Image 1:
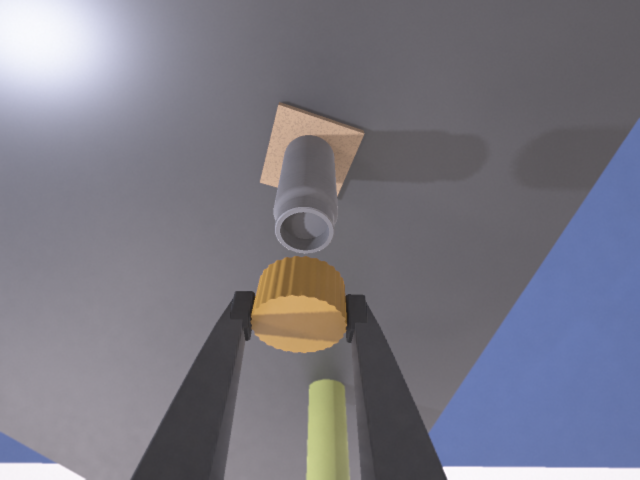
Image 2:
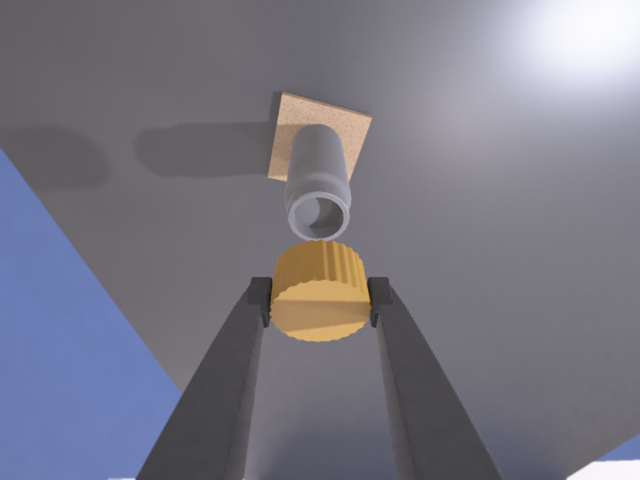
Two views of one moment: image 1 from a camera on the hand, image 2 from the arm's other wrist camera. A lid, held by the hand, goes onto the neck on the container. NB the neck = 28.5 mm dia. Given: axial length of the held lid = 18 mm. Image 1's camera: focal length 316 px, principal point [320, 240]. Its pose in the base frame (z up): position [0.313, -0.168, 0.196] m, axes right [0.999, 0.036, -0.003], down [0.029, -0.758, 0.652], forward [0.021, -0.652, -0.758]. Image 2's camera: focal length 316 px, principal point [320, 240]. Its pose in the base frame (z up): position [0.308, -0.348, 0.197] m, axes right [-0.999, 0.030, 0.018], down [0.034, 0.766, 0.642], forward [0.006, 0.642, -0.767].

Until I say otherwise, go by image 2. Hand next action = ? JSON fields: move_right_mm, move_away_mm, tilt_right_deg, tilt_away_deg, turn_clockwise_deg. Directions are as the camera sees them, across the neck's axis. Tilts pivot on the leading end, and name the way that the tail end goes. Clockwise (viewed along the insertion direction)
{"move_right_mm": 0.3, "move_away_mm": -0.1, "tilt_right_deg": -1, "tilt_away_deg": -1, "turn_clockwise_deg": 0}
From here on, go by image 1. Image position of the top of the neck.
[304, 232]
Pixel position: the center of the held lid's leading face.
[302, 287]
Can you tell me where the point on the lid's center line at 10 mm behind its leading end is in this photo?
[300, 307]
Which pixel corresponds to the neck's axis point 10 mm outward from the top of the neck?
[303, 246]
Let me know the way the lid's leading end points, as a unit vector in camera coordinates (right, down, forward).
[0.02, -0.64, 0.77]
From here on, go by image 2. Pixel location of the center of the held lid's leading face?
[318, 273]
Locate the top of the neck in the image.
[318, 219]
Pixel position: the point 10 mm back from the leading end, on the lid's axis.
[319, 294]
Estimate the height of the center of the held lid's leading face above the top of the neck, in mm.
34.2 mm
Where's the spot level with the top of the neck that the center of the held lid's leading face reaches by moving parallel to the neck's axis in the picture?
[317, 219]
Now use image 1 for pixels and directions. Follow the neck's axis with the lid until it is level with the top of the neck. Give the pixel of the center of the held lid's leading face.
[305, 232]
